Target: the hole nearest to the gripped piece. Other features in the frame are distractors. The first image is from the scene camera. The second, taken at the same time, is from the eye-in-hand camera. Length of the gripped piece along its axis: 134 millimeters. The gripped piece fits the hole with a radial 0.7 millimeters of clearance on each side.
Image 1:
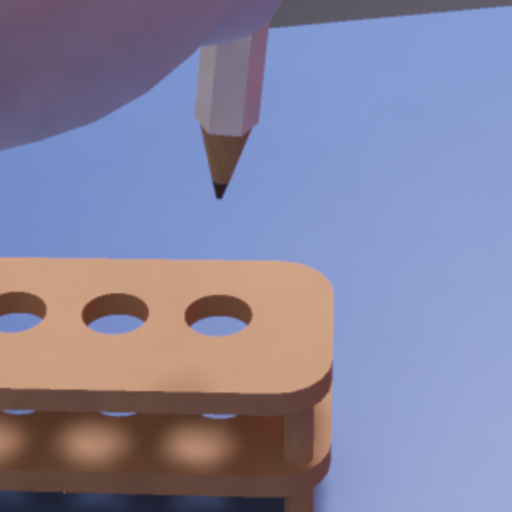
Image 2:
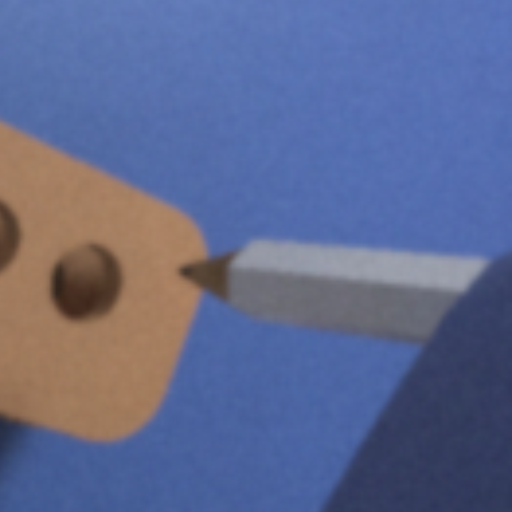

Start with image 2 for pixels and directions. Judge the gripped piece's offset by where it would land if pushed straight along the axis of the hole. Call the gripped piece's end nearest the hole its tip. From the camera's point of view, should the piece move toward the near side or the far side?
Toward the near side.
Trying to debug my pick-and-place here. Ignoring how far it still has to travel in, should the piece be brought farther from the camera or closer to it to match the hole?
Closer
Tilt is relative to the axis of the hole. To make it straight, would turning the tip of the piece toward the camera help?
No
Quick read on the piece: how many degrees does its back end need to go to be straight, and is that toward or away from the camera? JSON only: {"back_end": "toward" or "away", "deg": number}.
{"back_end": "toward", "deg": 5}
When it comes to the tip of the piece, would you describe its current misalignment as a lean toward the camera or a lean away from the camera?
Toward
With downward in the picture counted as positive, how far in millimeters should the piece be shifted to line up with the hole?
+2.1 mm
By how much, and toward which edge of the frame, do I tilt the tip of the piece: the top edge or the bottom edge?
3° toward the bottom edge
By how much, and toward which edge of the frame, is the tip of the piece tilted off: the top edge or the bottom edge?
3° toward the top edge
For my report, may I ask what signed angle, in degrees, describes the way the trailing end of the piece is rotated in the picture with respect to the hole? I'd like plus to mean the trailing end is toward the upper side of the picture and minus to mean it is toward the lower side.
-3°
